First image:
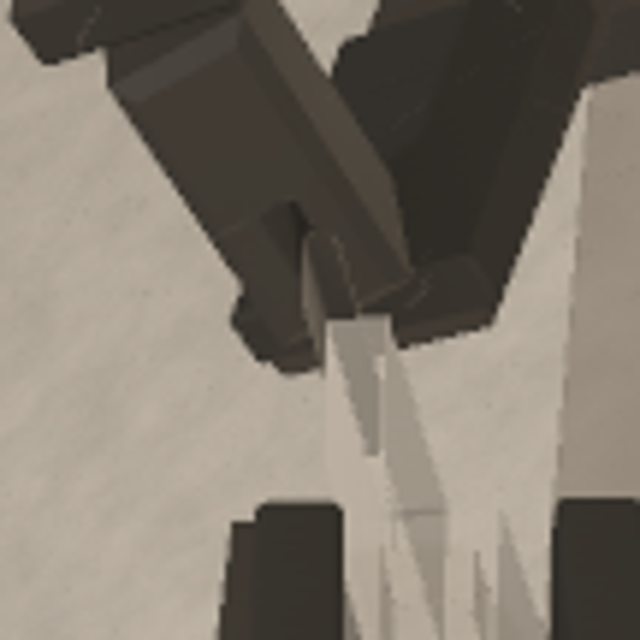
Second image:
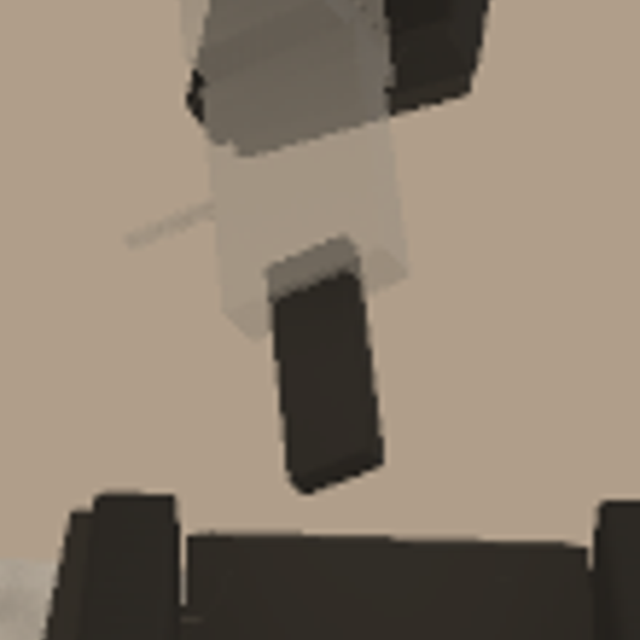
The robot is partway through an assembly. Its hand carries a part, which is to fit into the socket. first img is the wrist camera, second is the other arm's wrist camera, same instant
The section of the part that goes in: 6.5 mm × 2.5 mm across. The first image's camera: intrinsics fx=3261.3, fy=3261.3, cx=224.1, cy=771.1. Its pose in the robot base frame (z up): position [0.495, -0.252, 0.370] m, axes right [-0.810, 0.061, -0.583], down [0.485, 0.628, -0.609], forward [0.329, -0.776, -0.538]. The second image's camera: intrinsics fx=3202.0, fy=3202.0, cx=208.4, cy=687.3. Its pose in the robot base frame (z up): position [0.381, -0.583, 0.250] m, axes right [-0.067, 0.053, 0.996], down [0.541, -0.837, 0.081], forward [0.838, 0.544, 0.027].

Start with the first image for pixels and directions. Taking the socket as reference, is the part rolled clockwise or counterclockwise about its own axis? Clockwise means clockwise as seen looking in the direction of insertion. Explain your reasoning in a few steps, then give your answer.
Across its tip, its midline runs from (301, 269) to (335, 265)
Matched to the socket, that would run from (303, 275) to (333, 258)
So it's rolled about 29° clockwise
Answer: Clockwise

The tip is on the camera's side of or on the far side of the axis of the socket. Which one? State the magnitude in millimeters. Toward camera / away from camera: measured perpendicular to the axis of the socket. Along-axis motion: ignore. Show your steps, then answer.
The first image: tip at (318, 267), socket at (298, 242)
The second image: tip at (336, 472), socket at (317, 569)
Let g be the gap along the axis, d the offset away from the first image's camera, and s the offset to the right in the first image
s ≈ 1.1 mm
In the first image it looks 2.0 mm out along the axis: 0.5 g + 0.87 d = 2.0
In the second image it looks 6.4 mm out along the axis: 0.82 g - 0.23 d + 0.53 s = 6.4
Solving: g = 6.7 mm, d = -1.5 mm
Answer: Camera's side, 1.5 mm

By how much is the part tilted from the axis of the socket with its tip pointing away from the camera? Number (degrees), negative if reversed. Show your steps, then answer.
If it were straight, the part would be seen about 30° from end-on
It's seen about 37° from end-on
Its tail end leans 37 - 30 = 7° away from the camera, so its tip points towards the camera
Answer: -7

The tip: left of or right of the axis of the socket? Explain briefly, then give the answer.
Tip at (318, 267), socket at (298, 242)
Gap along the axis ≈ 6.7 mm
Pushed straight in, it lands at (311, 221)
Its miss has a component of 15.2 px right
Scale that way ≈ 13.63 px/mm
Offset = 15.2 / 13.63 = 1.1 mm
Answer: Right
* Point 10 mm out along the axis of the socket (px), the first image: (309, 311)
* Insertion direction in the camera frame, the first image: [-0.06, -0.62, 0.78]
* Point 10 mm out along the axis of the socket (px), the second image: (323, 446)
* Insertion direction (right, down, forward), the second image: [-0.06, 0.84, -0.54]
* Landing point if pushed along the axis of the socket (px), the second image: (332, 555)
